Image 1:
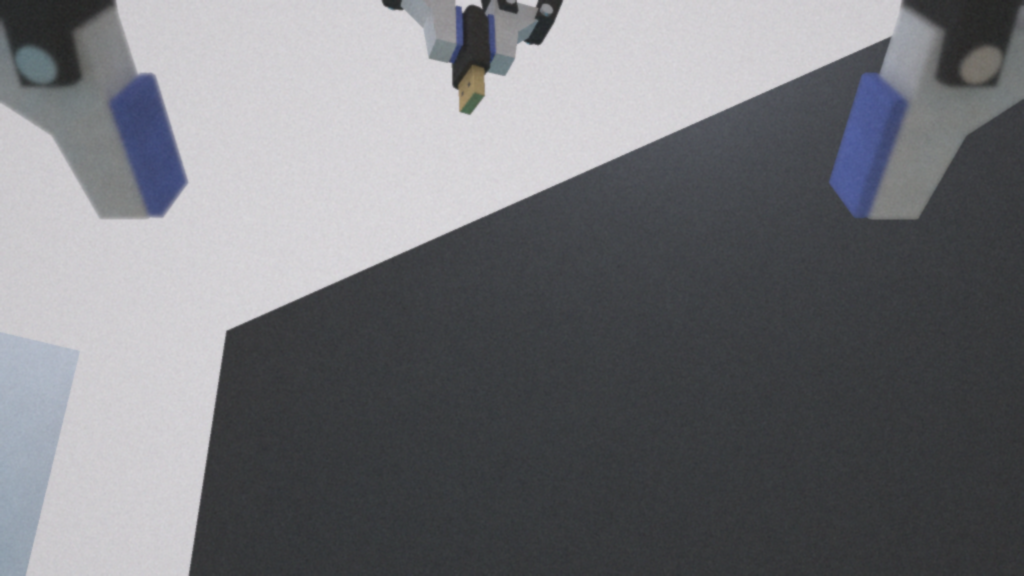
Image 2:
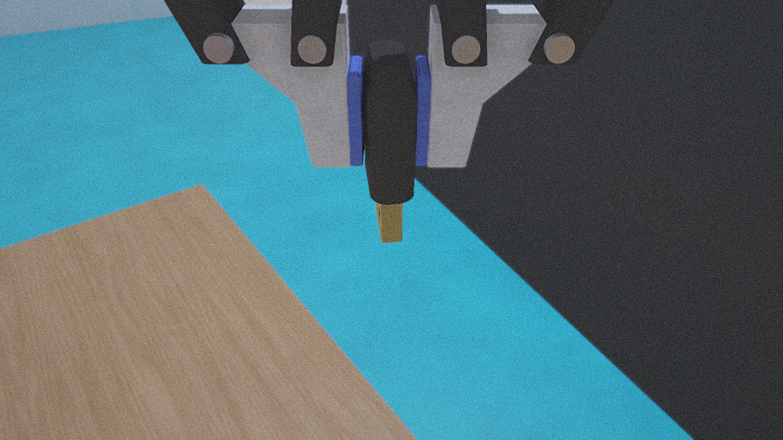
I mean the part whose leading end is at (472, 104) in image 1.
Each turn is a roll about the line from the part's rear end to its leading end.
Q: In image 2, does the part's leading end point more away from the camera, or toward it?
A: away
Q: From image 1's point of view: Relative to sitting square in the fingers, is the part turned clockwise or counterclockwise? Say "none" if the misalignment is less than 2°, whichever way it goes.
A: clockwise
